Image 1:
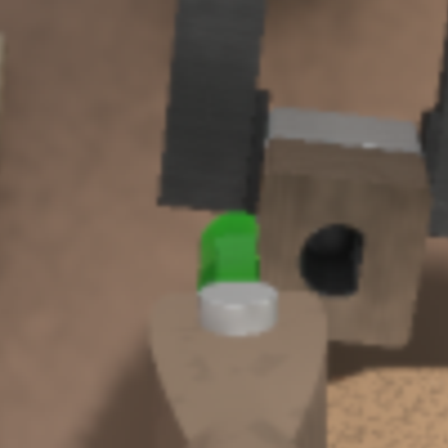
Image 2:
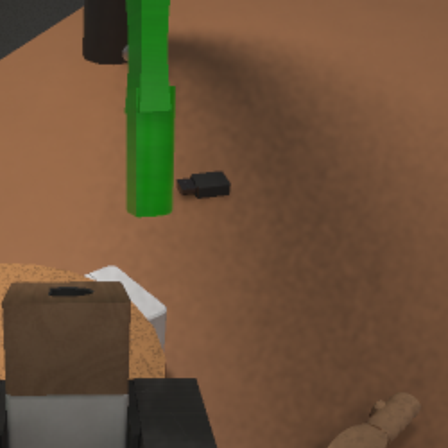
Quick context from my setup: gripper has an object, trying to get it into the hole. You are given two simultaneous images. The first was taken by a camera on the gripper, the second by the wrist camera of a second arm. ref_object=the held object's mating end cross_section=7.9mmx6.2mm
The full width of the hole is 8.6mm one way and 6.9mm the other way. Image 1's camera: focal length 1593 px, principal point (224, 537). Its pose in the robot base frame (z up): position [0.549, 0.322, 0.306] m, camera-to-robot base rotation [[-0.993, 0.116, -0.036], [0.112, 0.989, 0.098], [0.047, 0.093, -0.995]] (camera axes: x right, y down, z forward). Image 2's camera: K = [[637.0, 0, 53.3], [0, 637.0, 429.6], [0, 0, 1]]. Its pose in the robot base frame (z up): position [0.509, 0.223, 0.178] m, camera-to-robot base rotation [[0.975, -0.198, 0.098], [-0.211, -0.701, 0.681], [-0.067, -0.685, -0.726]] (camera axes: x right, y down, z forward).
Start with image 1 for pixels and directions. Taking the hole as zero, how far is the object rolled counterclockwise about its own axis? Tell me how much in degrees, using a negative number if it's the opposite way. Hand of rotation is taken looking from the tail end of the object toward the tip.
+7

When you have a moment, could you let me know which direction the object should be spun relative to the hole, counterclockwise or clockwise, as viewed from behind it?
Clockwise

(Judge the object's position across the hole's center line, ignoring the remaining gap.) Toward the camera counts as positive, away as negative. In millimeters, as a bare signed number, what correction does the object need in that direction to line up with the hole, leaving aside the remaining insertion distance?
-6

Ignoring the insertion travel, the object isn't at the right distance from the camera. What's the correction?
Move it farther from the camera.

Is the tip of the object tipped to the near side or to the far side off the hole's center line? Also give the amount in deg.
3° to the far side

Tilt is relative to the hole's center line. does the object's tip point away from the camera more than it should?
yes

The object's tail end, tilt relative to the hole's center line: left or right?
Right

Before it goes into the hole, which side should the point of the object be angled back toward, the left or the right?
It should be angled back toward the right.

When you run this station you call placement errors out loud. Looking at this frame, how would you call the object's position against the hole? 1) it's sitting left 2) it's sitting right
1

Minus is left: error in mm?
-11 mm
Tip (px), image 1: (235, 247)
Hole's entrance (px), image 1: (337, 261)
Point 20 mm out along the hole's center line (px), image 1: (340, 325)
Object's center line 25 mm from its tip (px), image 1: (237, 319)
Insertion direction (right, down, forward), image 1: [0.05, -0.49, 0.87]
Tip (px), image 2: (145, 213)
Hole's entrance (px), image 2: (66, 291)
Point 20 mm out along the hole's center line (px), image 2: (65, 159)
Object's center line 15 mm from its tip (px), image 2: (146, 101)
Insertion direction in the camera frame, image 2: [0.01, 0.93, 0.38]
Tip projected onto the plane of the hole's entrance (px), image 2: (142, 296)
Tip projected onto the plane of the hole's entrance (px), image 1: (239, 212)

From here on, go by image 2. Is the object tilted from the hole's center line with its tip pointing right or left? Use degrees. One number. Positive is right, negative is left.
+2

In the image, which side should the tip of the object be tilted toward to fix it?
Left

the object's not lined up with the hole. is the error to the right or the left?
to the right

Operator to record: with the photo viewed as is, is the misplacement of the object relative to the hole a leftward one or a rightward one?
Rightward
